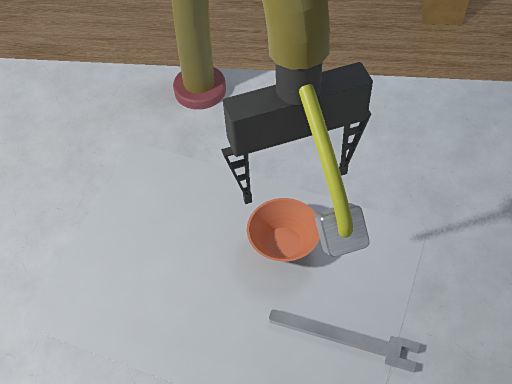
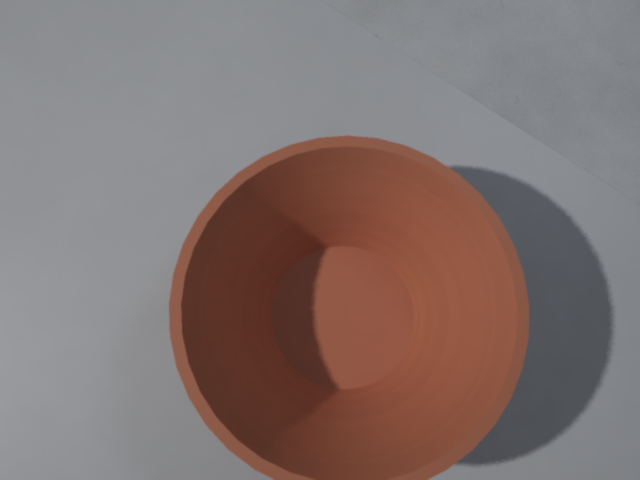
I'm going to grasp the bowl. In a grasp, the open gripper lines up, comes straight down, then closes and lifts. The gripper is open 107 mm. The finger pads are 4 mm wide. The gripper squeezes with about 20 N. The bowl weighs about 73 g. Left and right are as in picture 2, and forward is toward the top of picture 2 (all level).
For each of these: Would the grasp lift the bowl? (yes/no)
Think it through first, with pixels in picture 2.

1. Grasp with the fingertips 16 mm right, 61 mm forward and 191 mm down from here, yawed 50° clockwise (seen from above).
Open fingertips: (285, 163) and (511, 388)
Their height above the table: 15 mm
Way in: clear.
The fingers overlap it by 27 mm from their tips.
Width at the pads: 92 mm
Once gripped, the pads press on it about 20° from head-on.
Weight: about 73 g
Center of mass: (345, 311), 22 mm horizontally from the middle of where it's gripped
The pads can hold that.
Answer: yes
